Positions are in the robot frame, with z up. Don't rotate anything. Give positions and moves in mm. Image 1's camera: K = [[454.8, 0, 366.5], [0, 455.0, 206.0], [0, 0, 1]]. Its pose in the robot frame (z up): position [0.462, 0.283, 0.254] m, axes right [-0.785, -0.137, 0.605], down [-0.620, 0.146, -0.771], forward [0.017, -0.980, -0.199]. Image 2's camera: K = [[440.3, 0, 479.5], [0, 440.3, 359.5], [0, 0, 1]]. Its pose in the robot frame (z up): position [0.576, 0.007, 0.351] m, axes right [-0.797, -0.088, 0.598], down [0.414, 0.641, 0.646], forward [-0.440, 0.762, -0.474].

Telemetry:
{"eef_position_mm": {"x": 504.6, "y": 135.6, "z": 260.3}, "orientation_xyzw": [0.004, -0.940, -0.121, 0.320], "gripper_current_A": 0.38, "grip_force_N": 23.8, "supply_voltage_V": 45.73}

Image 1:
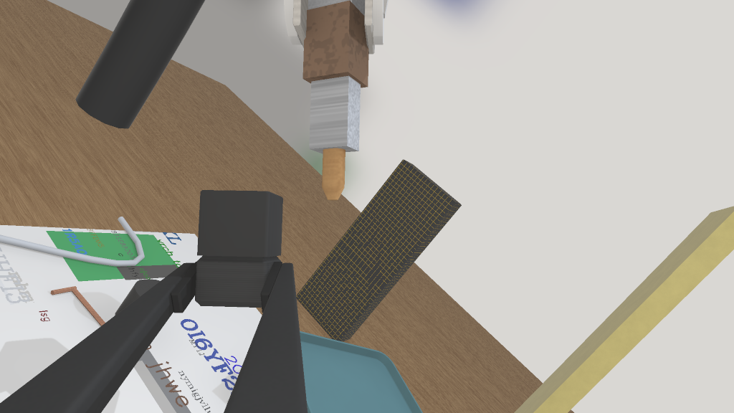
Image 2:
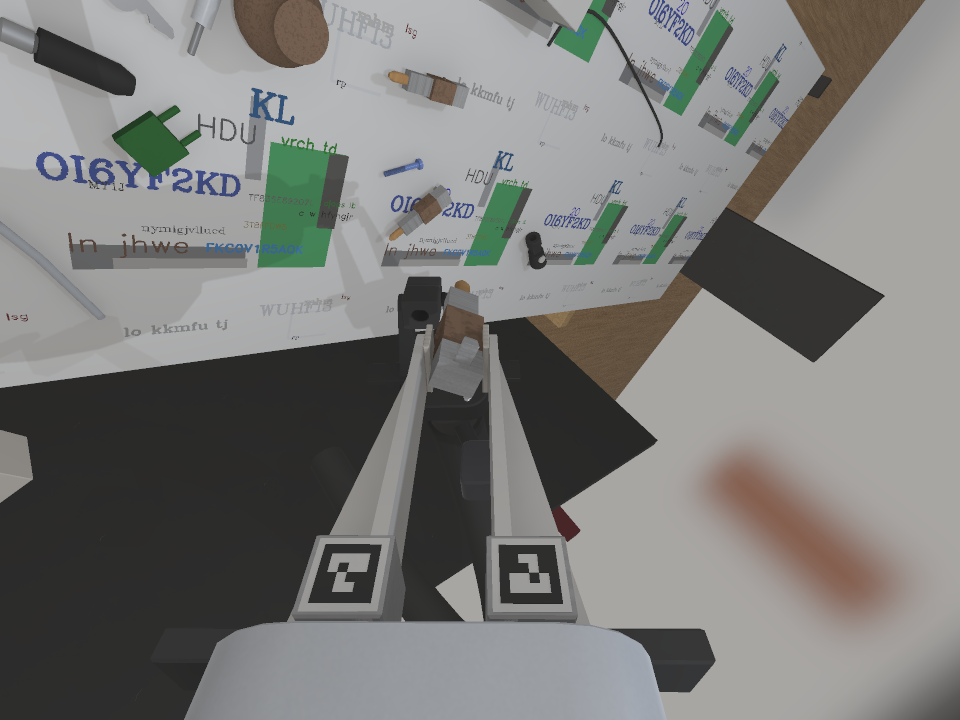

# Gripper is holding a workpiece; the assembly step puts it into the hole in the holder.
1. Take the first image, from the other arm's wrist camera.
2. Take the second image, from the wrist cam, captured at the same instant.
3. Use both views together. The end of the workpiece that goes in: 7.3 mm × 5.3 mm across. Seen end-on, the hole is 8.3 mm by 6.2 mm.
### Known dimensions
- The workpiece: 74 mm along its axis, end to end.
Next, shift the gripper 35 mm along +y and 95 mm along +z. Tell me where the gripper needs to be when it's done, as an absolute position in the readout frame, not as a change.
{"x": 504.6, "y": 170.6, "z": 355.3}

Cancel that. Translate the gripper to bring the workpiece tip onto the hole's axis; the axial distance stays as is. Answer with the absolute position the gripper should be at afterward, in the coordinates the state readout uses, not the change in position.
{"x": 523.4, "y": 155.9, "z": 251.5}

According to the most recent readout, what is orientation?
[0.004, -0.940, -0.121, 0.320]
